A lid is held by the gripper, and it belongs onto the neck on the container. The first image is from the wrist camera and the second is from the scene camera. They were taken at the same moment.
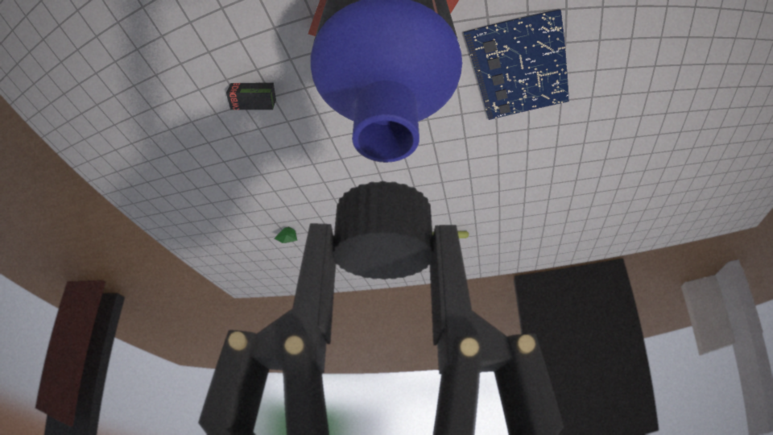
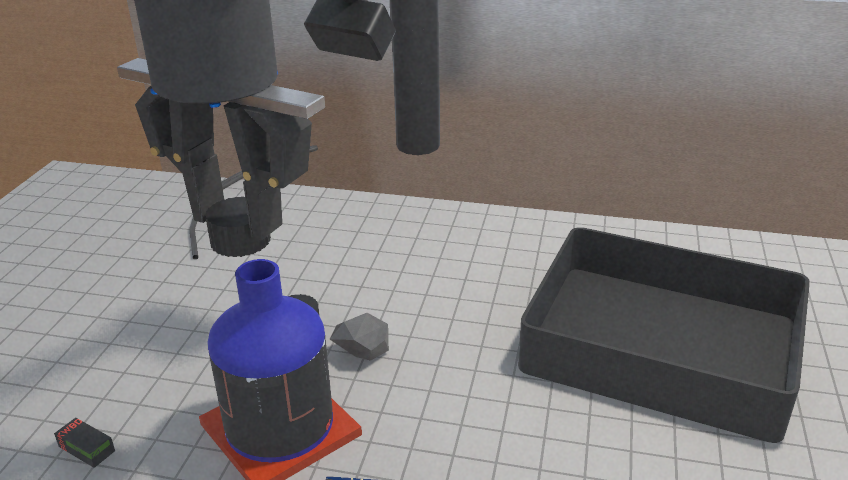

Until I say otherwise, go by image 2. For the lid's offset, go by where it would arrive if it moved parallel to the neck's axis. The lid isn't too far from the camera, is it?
No, it isn't.
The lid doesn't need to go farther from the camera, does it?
Yes, it does.
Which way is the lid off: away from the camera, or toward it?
toward
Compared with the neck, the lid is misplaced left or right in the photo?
Left
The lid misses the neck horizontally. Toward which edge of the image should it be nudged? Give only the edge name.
right
